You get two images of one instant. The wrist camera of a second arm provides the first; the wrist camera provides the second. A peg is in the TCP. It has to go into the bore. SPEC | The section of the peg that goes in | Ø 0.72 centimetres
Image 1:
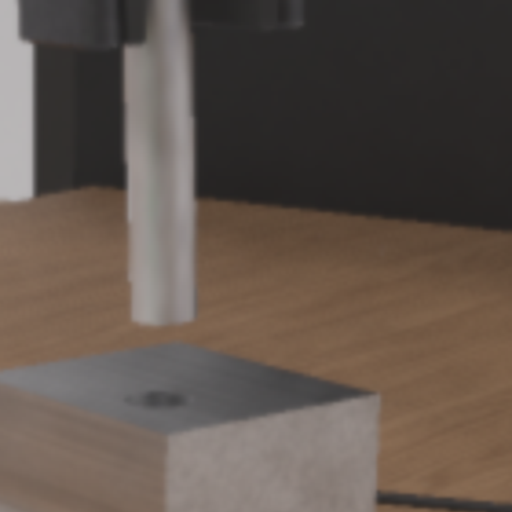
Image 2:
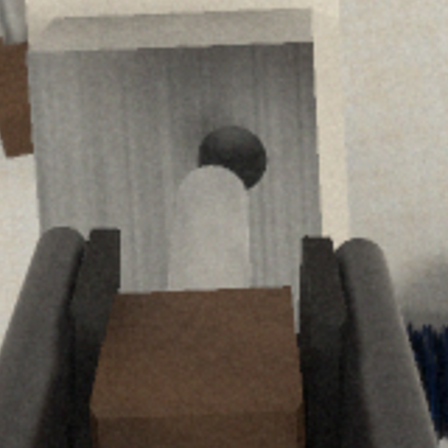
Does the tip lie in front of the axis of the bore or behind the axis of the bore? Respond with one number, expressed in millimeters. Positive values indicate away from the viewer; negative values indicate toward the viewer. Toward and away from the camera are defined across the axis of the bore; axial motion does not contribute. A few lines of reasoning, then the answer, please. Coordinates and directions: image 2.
Image 2: tip at (211, 199), bore at (231, 159)
Image 1: tip at (164, 317), bore at (159, 399)
Let g be the gap along the axis, d the offset away from image 2's camera, and s the offset to the right in image 2
s ≈ -1.4 mm
In image 2 it looks 4.3 mm out along the axis: 0.31 g + 0.95 d + 0.01 s = 4.3
In image 1 it looks 9.1 mm out along the axis: 0.97 g + 0.21 d - 0.11 s = 9.1
Solving: g = 8.9 mm, d = 1.6 mm
So: 1.6

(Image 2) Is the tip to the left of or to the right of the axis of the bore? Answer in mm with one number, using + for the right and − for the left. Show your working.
Tip at (211, 199), bore at (231, 159)
Gap along the axis ≈ 8.9 mm
Pushed straight in, it lands at (216, 171)
Its miss has a component of 12.8 px to the left
Scale that way ≈ 9.32 px/mm
Offset = 12.8 / 9.32 = 1.4 mm
So: -1.4

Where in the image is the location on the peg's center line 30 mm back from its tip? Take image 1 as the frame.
(157, 42)

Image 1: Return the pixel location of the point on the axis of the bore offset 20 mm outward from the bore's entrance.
(161, 220)

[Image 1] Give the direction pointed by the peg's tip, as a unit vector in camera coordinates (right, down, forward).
[0.05, 0.96, 0.29]

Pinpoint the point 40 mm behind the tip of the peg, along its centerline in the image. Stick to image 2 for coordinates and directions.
(205, 389)

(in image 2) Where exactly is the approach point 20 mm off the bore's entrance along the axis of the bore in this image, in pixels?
(222, 227)

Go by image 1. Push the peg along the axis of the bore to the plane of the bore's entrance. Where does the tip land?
(163, 395)

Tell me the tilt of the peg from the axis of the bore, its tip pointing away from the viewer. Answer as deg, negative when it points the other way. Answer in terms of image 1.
1

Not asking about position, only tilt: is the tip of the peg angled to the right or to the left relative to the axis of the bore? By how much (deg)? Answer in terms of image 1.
Right, 2°

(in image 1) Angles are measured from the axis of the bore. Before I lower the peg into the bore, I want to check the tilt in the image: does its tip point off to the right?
Yes
